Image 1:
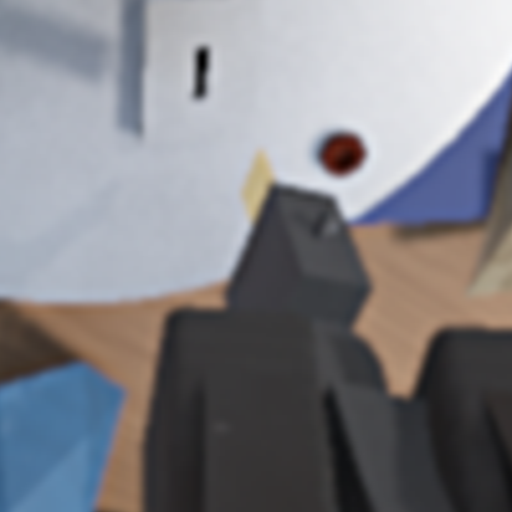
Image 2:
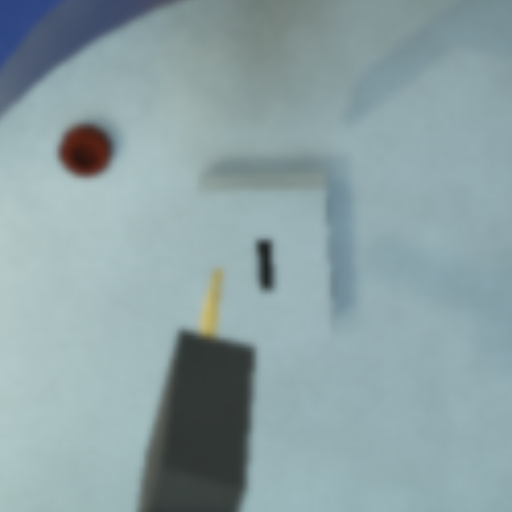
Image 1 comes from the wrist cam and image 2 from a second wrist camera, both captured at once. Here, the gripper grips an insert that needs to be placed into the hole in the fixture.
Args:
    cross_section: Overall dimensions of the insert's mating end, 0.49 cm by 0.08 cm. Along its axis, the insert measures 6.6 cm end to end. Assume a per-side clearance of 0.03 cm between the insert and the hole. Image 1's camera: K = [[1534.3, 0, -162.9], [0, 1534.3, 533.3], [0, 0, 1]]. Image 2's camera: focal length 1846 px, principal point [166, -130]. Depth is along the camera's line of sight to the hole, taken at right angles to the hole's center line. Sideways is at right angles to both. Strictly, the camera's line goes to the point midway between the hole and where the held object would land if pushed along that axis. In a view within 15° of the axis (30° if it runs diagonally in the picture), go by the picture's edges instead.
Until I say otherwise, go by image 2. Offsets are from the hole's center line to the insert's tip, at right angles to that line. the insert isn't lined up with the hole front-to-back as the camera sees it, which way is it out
forward, toward the camera

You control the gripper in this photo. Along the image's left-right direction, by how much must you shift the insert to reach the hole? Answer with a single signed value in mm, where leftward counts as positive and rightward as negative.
-4.5 mm

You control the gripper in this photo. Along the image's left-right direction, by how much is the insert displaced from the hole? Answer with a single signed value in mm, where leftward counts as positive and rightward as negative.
+4.5 mm

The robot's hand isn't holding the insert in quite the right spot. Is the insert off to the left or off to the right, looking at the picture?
It's off to the left.

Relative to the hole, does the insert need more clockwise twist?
No.

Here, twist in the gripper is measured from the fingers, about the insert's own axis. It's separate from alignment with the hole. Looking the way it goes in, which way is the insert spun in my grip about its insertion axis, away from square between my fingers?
Clockwise

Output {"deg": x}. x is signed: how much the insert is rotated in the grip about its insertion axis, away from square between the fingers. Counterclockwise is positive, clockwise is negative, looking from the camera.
{"deg": -12}
